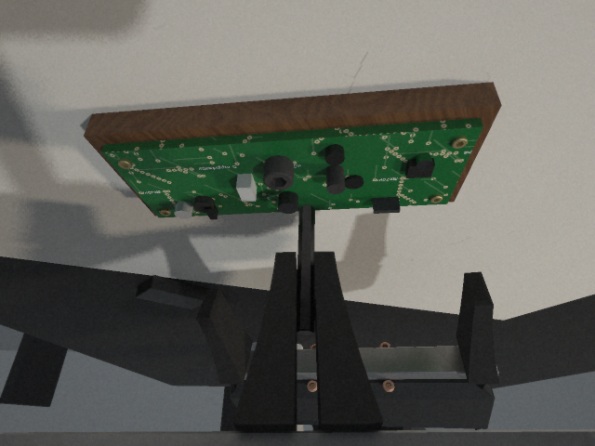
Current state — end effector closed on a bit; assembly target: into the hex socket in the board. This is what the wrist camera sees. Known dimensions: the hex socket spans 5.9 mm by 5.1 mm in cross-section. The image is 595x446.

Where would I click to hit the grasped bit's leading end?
[307, 208]
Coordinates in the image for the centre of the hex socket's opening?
[278, 182]
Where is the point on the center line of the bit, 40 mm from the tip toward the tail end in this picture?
[305, 329]
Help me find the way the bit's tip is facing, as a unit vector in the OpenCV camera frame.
[0.03, -0.84, 0.54]
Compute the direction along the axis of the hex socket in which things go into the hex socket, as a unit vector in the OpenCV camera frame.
[0.01, -0.87, 0.49]
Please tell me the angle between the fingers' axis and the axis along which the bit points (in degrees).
13°
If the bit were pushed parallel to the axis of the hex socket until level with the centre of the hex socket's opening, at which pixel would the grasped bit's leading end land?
[307, 189]
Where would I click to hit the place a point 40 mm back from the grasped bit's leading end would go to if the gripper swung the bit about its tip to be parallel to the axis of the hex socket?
[307, 331]
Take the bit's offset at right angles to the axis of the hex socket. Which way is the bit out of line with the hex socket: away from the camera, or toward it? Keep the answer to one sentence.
It is out of line away from the camera.
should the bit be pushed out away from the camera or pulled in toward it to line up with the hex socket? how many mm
pulled in toward the camera, 3.8 mm
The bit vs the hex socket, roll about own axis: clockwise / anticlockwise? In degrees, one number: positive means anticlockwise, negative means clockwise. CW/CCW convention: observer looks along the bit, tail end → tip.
-5
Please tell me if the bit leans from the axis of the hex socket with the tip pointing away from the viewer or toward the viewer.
away
